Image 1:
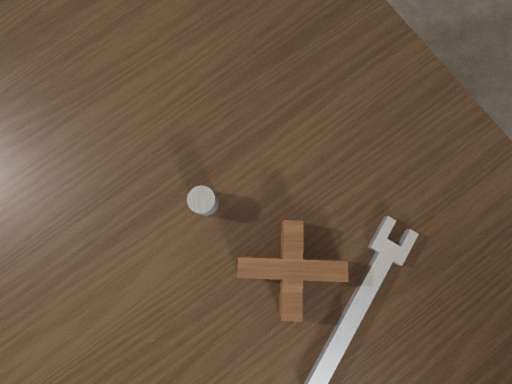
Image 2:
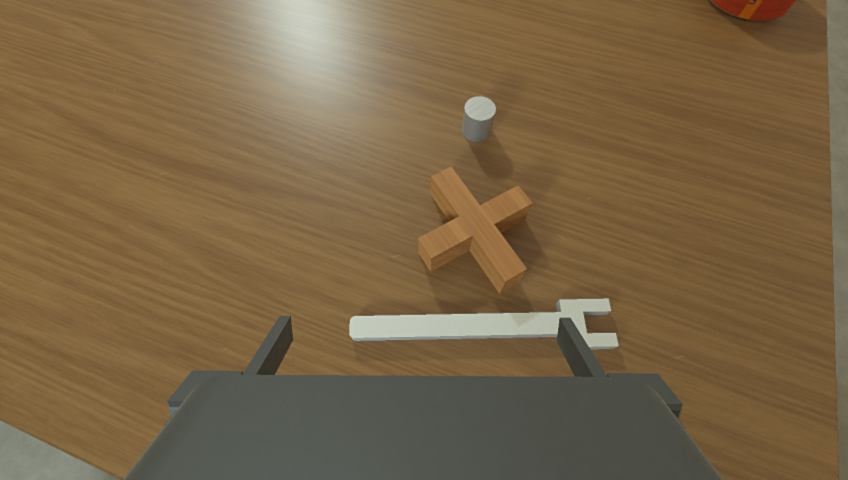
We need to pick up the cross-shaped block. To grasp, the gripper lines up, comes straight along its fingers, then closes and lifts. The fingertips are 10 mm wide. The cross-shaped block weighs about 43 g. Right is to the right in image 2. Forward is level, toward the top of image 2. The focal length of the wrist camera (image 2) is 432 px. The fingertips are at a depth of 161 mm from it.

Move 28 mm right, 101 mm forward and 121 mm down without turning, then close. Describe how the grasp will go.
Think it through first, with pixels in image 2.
Open fingertips: (395, 231) and (531, 232)
Their height above the table: 13 mm
Way in: clear.
The fingers overlap it by 22 mm from their tips.
Width at the pads: 63 mm
Once gripped, the pads press on it about 20° from head-on.
Weight: about 43 g
Center of mass: (474, 228)
The pads can hold that.
Answer: It's held firmly, and lifts cleanly.

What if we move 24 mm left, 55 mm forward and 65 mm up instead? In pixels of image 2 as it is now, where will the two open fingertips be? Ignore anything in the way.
(173, 86) and (511, 87)

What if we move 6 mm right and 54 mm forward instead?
(323, 201) and (555, 202)
